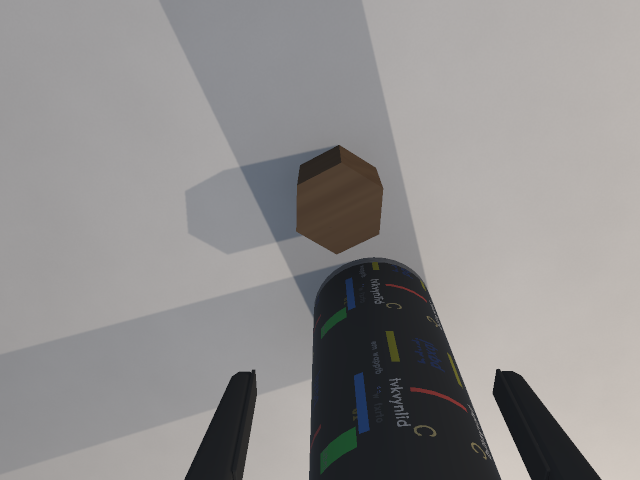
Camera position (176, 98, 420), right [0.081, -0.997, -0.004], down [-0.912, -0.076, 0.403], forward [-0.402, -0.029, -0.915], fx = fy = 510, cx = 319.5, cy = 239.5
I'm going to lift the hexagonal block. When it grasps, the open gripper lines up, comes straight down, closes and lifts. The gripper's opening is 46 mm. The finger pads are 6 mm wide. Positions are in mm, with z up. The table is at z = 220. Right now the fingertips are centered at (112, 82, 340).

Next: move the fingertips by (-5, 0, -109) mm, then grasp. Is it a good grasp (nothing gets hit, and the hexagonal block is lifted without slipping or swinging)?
Yes
